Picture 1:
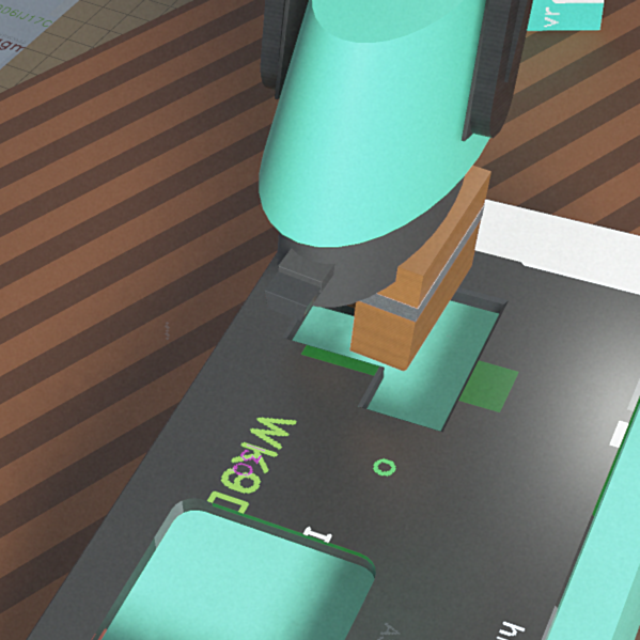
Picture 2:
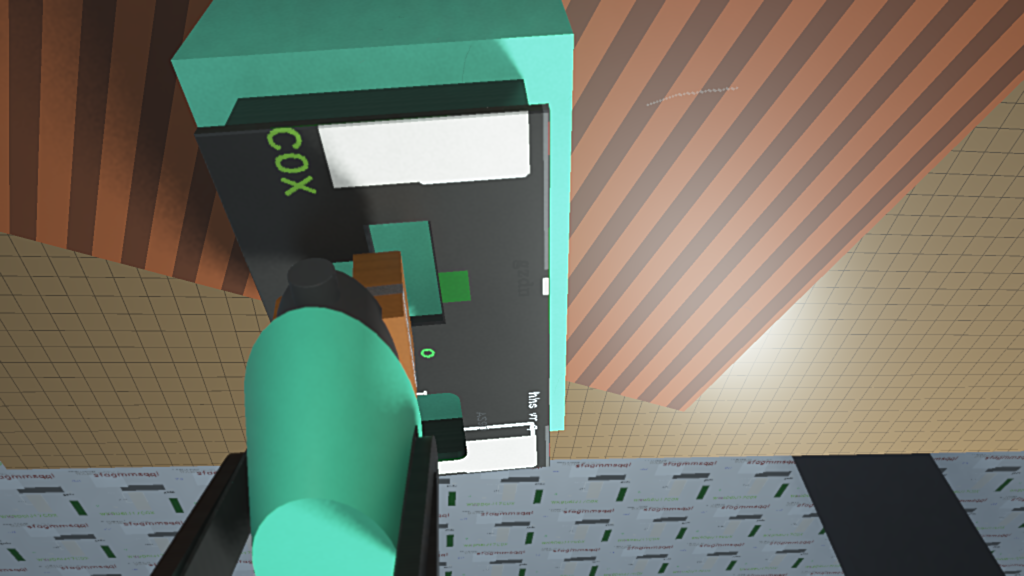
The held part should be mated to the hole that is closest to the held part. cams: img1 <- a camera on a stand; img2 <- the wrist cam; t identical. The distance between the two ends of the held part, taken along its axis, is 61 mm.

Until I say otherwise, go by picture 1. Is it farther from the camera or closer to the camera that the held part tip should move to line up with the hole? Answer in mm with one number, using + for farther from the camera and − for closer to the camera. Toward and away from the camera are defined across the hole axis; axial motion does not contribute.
-3

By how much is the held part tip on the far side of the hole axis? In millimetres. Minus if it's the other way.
+3

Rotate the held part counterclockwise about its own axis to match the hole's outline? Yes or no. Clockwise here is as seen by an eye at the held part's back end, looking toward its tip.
Yes

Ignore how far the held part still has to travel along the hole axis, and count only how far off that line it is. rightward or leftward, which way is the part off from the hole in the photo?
leftward
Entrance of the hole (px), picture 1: (384, 338)
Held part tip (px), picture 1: (362, 293)
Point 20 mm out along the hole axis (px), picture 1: (386, 248)
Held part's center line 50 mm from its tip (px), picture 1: (397, 33)
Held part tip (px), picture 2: (344, 303)
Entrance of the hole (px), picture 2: (369, 281)
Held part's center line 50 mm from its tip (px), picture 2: (334, 507)
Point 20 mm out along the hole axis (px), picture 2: (360, 346)
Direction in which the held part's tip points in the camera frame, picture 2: [-0.16, -0.64, 0.75]
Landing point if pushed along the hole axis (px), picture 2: (348, 279)
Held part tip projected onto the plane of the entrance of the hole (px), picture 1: (361, 326)
